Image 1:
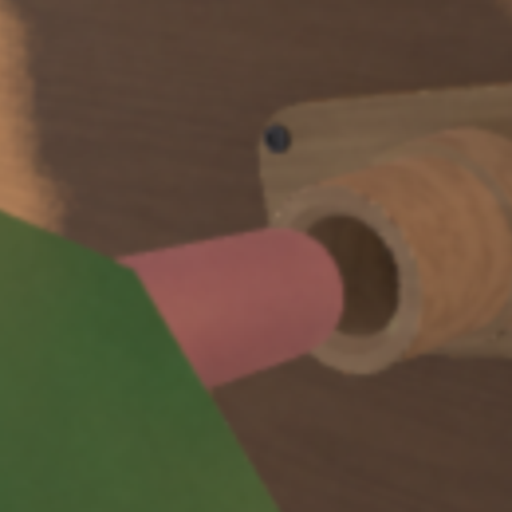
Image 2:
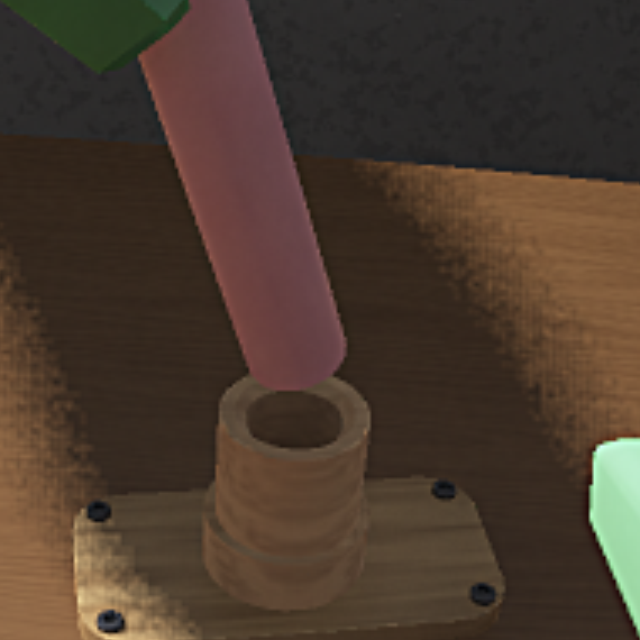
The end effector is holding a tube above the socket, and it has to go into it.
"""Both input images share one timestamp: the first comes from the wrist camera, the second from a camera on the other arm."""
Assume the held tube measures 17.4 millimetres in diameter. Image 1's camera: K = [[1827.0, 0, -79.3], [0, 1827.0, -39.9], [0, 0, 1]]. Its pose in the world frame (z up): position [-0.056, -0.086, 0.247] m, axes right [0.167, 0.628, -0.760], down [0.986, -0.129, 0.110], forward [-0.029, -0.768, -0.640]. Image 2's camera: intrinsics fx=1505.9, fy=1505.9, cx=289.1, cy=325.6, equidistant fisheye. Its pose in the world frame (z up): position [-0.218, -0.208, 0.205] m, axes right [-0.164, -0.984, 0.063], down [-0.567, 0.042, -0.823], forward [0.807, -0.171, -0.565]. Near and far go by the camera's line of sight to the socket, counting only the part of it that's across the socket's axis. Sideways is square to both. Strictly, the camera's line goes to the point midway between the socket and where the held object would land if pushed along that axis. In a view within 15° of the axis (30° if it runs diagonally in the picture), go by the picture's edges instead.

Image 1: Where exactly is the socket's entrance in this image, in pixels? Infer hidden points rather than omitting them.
(339, 278)

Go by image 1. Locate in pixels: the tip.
(281, 291)

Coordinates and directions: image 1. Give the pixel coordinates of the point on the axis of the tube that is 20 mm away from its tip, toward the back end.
(222, 308)

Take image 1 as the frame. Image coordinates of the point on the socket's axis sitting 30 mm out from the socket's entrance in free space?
(199, 329)

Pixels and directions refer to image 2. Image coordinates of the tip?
(296, 354)

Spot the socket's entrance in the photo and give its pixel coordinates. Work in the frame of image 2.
(295, 411)

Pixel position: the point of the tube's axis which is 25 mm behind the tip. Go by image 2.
(262, 247)

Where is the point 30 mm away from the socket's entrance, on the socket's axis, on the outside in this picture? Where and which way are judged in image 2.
(306, 270)

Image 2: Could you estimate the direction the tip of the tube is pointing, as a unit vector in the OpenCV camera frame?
[0.22, 0.70, 0.68]

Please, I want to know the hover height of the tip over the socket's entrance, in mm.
14

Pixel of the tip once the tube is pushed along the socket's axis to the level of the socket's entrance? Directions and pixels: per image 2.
(291, 415)

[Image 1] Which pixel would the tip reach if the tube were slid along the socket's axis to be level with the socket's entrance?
(342, 270)

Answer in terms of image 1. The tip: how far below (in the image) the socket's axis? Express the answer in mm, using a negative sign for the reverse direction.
-1

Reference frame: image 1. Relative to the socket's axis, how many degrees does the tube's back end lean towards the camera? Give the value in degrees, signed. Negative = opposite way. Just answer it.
+19

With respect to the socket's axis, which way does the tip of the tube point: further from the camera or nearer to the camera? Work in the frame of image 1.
Further

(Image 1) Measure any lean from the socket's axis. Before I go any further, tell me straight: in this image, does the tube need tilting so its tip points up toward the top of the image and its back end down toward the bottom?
Yes

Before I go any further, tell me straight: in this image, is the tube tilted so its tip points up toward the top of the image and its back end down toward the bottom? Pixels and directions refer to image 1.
No

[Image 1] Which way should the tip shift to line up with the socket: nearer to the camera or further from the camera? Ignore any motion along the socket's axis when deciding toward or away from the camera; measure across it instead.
Further

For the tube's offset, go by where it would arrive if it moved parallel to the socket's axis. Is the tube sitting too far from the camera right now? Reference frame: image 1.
No
